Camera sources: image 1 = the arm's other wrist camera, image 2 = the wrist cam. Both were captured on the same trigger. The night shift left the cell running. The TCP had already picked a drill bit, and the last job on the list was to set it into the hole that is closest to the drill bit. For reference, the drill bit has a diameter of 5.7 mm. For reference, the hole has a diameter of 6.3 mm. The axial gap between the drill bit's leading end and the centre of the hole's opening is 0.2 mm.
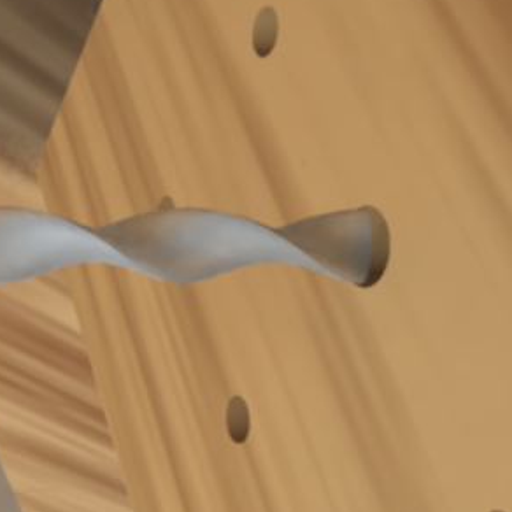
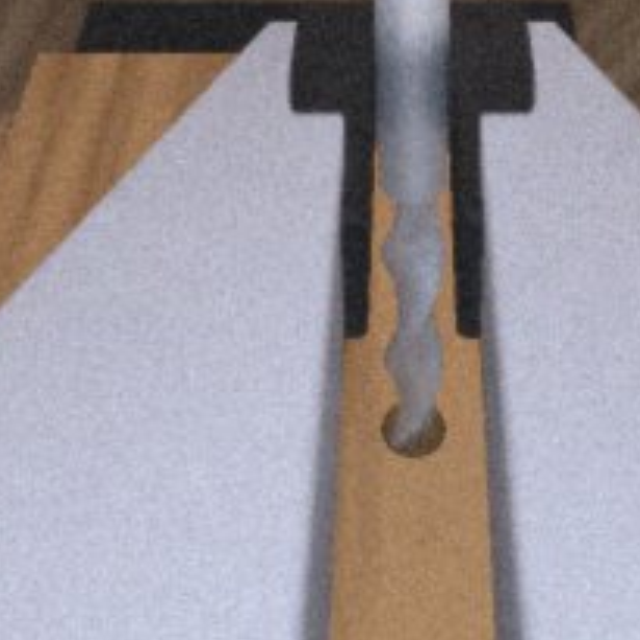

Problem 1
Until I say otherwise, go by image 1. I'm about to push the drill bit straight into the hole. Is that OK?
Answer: Yes. It's lined up and straight, so slide it straight in.

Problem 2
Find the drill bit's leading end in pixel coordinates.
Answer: (361, 246)

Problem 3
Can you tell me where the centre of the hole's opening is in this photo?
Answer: (365, 246)

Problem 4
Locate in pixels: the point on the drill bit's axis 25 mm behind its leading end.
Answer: (44, 245)

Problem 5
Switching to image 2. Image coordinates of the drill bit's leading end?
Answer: (412, 425)

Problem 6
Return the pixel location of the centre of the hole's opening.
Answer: (413, 428)

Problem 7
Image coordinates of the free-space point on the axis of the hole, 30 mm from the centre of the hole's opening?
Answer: (413, 211)

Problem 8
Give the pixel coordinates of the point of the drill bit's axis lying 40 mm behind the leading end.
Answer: (412, 120)

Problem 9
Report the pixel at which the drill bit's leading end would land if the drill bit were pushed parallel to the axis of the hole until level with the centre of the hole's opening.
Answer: (412, 426)

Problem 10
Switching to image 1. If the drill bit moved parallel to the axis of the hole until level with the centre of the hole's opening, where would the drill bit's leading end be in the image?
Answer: (363, 246)
